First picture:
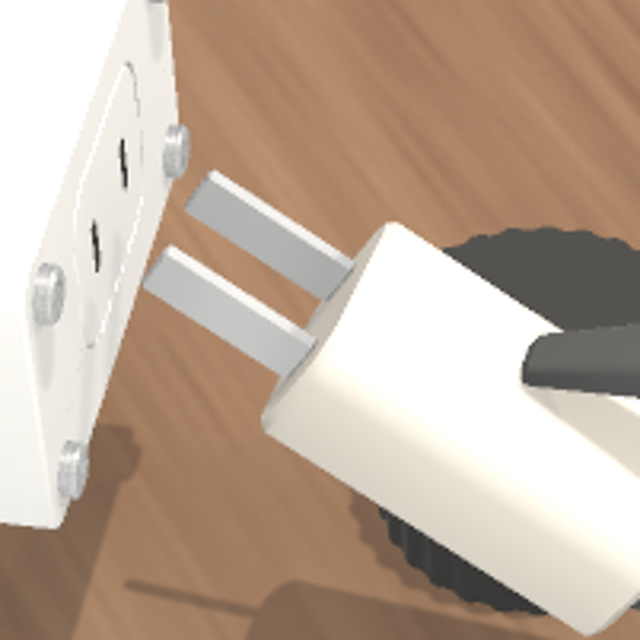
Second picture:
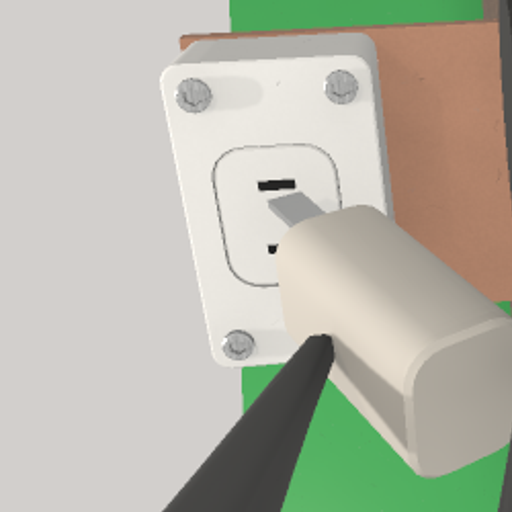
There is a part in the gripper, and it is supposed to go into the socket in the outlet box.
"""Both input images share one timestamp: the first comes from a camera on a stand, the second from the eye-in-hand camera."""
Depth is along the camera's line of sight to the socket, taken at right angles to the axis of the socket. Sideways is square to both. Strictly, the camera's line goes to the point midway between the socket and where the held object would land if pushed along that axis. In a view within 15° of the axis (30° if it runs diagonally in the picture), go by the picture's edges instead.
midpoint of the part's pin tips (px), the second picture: (288,229)

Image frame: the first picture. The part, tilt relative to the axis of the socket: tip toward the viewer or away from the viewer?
toward
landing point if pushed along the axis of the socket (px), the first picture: (111,218)

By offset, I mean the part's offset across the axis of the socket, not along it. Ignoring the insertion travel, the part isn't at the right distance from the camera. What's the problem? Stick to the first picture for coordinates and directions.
It's too far from the camera.

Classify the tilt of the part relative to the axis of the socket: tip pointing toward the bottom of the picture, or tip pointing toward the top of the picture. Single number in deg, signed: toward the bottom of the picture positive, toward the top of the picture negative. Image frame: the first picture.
-27
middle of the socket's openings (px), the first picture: (110,205)
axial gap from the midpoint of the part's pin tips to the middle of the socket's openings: 6.9 mm

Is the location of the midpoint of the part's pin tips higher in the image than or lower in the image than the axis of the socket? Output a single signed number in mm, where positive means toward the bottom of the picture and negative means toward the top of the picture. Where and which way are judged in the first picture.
1.4
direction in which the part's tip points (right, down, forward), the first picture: [-0.82, -0.53, -0.22]
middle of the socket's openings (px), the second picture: (281,217)
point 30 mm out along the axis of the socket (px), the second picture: (259,280)
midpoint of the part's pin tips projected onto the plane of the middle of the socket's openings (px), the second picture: (292,216)
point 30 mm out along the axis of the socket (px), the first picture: (390,236)
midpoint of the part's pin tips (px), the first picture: (175,225)
